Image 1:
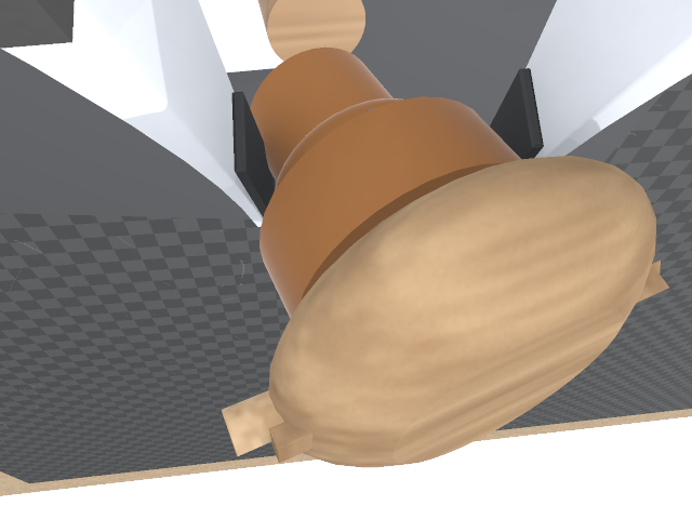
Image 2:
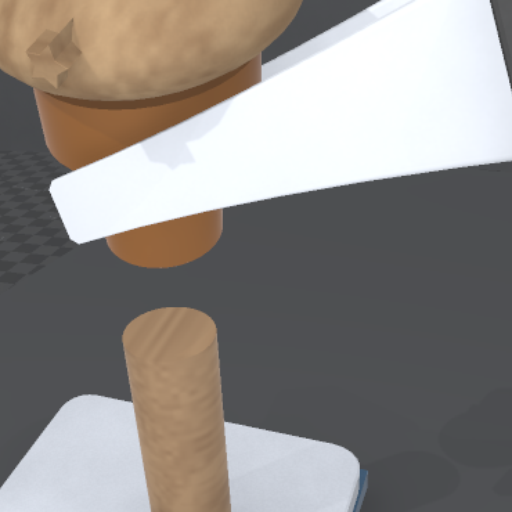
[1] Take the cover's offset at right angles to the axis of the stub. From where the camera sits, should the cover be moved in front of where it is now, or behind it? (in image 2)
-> in front

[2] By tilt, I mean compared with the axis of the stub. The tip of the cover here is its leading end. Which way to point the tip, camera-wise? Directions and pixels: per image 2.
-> Toward the camera.

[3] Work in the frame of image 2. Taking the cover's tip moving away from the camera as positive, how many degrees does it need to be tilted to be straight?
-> -12°

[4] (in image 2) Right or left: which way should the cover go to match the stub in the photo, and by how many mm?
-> Left, 2 mm

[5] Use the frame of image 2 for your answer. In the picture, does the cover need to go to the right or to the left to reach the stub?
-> It needs to go to the left.
